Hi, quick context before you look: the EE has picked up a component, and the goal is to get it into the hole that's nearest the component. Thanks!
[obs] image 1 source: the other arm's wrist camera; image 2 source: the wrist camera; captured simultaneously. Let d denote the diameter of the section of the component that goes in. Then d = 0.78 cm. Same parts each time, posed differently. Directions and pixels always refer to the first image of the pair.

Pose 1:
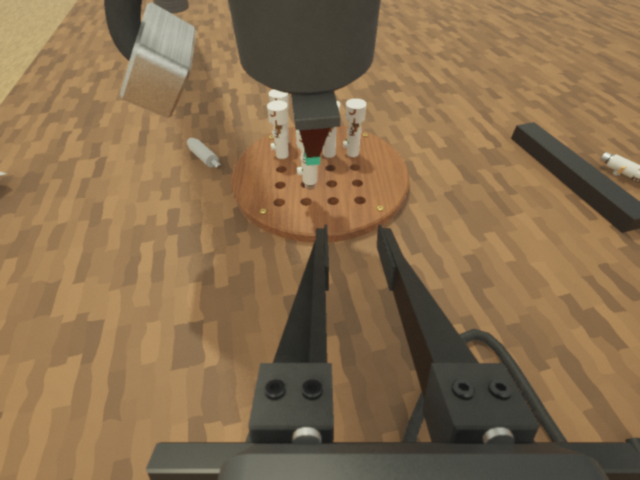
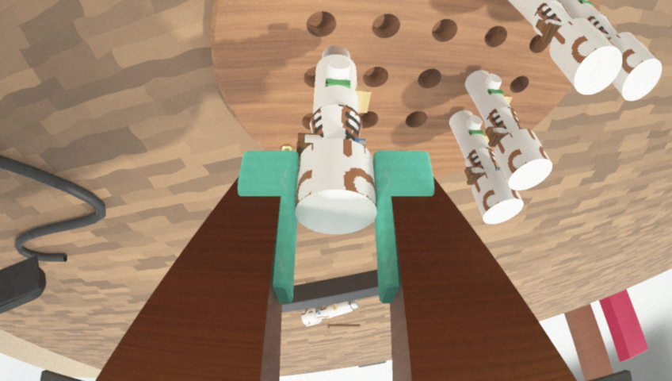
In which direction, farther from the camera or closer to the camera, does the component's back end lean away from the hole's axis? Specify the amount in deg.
8 deg closer

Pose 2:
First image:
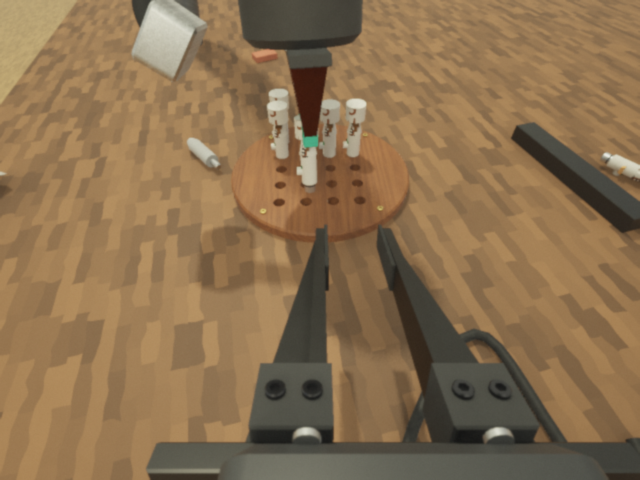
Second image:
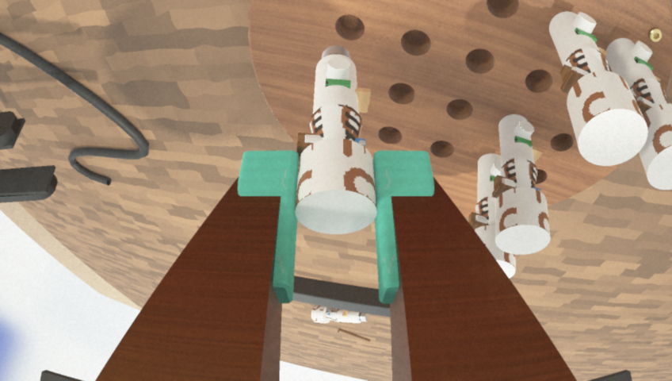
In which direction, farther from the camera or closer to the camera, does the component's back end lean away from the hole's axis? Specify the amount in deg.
14 deg farther
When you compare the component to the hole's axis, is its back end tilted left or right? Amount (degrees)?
1 deg left

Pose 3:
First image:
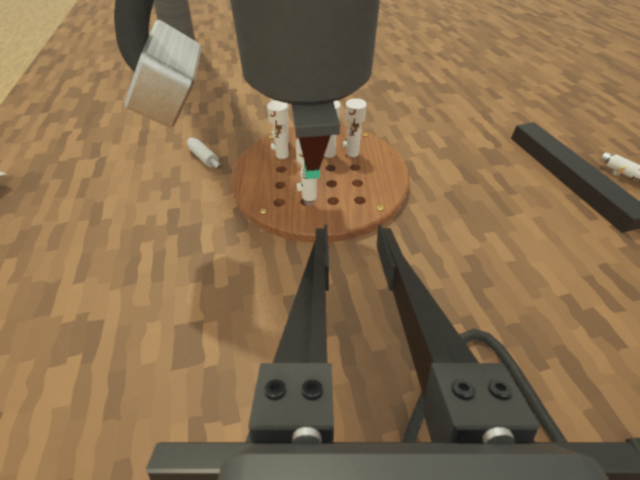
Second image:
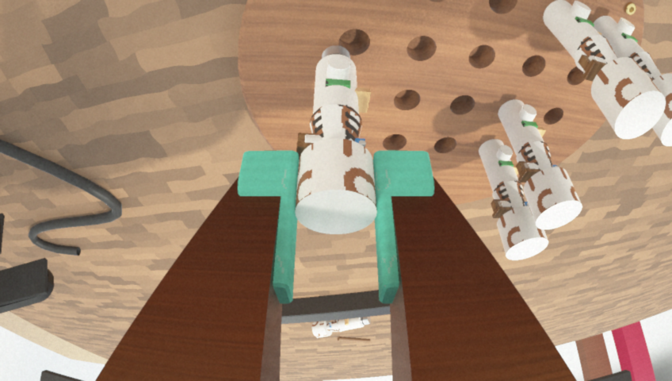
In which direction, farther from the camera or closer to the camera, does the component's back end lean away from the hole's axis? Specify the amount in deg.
3 deg closer
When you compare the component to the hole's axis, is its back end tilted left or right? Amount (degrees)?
1 deg right
